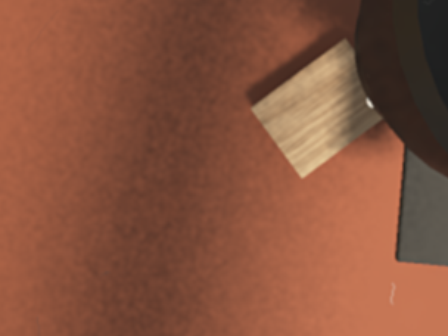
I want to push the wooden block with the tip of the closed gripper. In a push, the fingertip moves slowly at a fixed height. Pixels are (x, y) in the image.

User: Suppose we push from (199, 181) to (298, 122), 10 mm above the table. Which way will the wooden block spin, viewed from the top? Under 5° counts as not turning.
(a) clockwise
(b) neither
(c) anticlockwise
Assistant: b
